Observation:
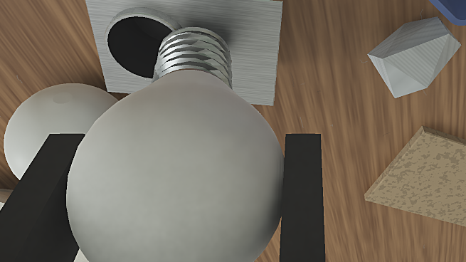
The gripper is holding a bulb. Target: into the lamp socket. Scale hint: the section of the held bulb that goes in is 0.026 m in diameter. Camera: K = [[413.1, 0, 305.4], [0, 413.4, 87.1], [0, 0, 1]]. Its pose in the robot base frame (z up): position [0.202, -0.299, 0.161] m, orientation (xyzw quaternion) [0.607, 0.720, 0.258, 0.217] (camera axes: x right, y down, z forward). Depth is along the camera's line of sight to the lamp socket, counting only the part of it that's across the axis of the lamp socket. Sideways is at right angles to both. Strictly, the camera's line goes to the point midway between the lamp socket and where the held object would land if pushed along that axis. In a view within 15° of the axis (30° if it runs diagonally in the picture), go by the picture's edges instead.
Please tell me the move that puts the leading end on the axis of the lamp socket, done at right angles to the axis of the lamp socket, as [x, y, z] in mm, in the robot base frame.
[2.6, -18.5, 0.0]
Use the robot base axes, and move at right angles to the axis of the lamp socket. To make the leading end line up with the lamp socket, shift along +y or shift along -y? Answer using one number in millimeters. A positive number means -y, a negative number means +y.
18.5
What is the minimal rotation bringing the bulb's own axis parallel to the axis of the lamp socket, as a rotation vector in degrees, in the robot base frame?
[9, 1, 0]
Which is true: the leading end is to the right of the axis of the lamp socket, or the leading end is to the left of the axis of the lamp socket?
Right
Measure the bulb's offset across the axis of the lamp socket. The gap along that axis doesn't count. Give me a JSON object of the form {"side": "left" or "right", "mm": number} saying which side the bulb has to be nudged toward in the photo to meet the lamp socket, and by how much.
{"side": "left", "mm": 16.5}
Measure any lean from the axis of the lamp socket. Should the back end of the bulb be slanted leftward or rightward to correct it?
It should be slanted leftward.
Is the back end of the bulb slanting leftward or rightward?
It slants rightward.
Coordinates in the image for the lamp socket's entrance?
(146, 49)
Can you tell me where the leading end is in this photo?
(195, 55)
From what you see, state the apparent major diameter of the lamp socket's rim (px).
80 px
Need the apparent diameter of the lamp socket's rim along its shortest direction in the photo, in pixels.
58 px
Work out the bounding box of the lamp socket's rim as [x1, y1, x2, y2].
[107, 16, 184, 78]
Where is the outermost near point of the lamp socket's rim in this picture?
(157, 21)
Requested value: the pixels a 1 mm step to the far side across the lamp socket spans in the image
2.1
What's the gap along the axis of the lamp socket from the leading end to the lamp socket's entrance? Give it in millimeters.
3.3 mm
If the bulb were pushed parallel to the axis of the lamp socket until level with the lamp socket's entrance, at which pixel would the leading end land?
(197, 50)
